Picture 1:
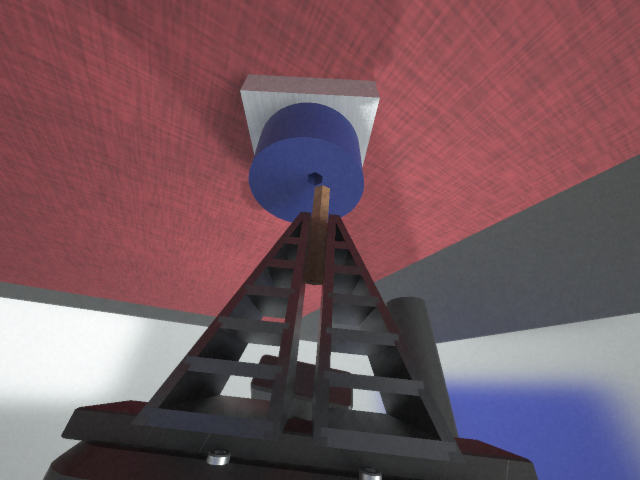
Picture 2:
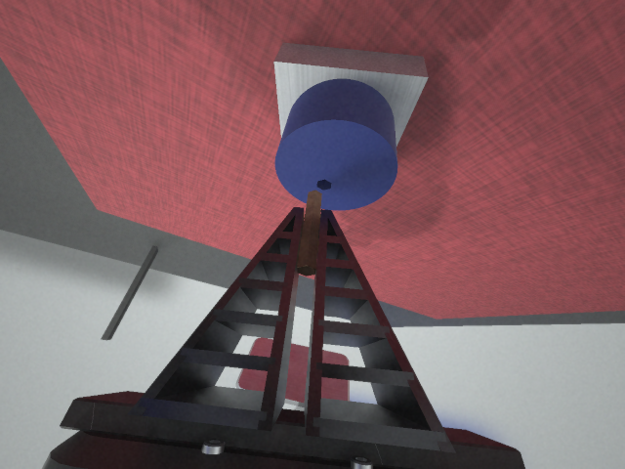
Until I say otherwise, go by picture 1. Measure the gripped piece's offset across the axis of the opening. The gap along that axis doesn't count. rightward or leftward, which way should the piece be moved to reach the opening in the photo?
leftward

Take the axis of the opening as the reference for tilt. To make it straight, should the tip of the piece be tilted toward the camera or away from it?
The tip should be tilted 11° away from the camera.

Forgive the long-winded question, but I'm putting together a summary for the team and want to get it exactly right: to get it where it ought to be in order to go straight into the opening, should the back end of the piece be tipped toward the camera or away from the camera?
Toward

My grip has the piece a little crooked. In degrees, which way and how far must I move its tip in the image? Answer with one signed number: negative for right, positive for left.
3°

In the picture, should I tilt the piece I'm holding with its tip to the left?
Yes
